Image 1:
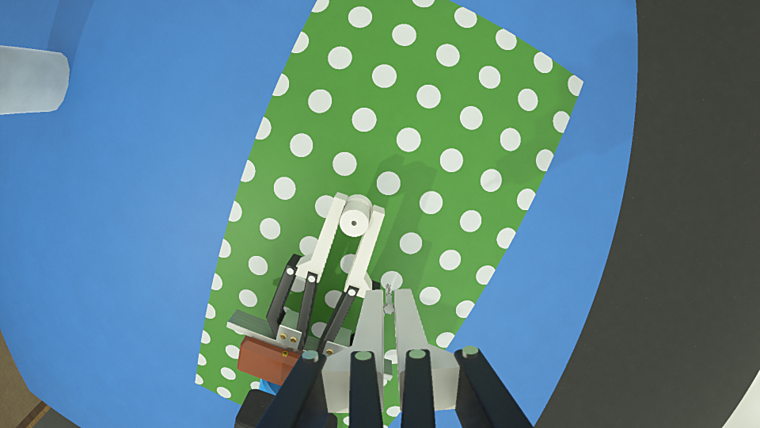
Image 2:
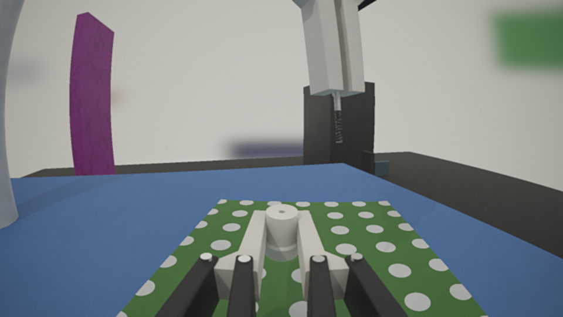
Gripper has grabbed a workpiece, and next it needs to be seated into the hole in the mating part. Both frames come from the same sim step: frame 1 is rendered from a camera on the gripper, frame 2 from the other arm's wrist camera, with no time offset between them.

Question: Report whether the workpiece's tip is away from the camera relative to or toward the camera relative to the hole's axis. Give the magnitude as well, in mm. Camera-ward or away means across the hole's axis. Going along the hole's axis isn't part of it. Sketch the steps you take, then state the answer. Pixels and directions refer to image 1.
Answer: Image 1: tip at [388, 286], hole at [353, 223]
Image 2: tip at [339, 142], hole at [281, 211]
Let g be the gap along the axis, d the offset away from image 1's camera, and s the offset to the right in image 1
s ≈ 22.6 mm
In image 1 it looks 26.8 mm out along the axis: 0.38 g + 0.91 d - 0.14 s = 26.8
In image 2 it looks 31.1 mm out along the axis: 0.88 g - 0.46 d + 0.12 s = 31.1
Solving: g = 40.6 mm, d = 16.0 mm
Answer: Away, 16.0 mm
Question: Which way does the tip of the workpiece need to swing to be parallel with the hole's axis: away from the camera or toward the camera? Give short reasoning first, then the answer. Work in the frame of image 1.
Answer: Tip at [388, 286]
20 mm back along its center line: [388, 302]
If it were straight, that would be at [388, 309]
The difference has a component of 6.5 px toward the camera
At about 1.76 px/mm, that's 6.5 / 1.76 = 3.7 mm
Its back end leans asin(3.7 / 20) = 11° that way, so its tip points away from the camera
Answer: Toward
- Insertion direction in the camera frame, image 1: [0.02, -0.34, 0.94]
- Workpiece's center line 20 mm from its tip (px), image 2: [337, 98]
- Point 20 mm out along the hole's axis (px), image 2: [282, 177]
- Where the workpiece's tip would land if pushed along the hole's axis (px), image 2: [332, 220]
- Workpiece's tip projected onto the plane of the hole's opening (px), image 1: [388, 250]
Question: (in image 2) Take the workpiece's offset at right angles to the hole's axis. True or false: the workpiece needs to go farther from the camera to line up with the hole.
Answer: True
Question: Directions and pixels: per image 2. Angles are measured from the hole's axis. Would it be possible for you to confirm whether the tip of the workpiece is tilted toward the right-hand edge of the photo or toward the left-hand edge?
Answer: It is tilted toward the right-hand edge.
